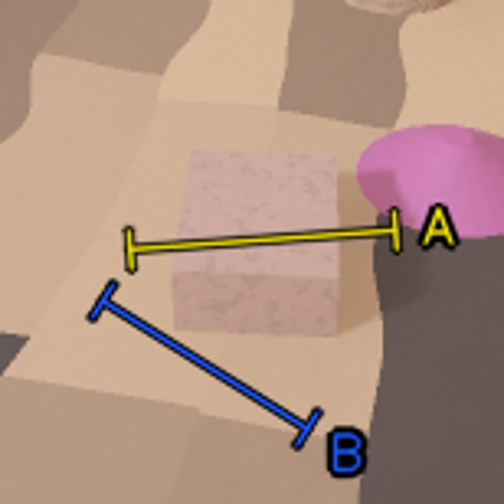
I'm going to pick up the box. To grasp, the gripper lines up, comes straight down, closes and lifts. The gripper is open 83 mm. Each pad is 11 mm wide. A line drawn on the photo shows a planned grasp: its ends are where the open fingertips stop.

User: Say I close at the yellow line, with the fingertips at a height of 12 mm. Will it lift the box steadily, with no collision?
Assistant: Yes
